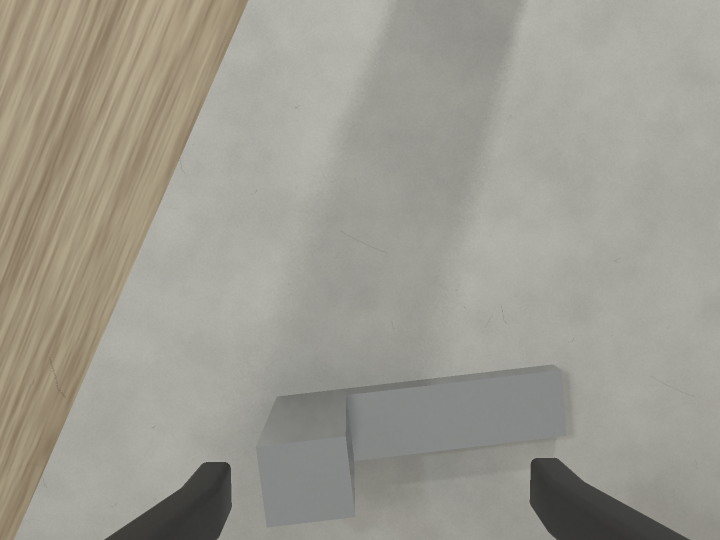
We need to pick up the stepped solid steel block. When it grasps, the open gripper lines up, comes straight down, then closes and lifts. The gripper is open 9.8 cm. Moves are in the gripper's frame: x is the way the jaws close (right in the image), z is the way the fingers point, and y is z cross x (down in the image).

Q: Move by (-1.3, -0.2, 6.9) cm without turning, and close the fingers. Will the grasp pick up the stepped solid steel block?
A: No

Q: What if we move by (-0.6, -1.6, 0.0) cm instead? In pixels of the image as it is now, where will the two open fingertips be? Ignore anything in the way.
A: (211, 441) and (512, 437)

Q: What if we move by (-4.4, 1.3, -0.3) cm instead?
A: (92, 531) and (396, 526)
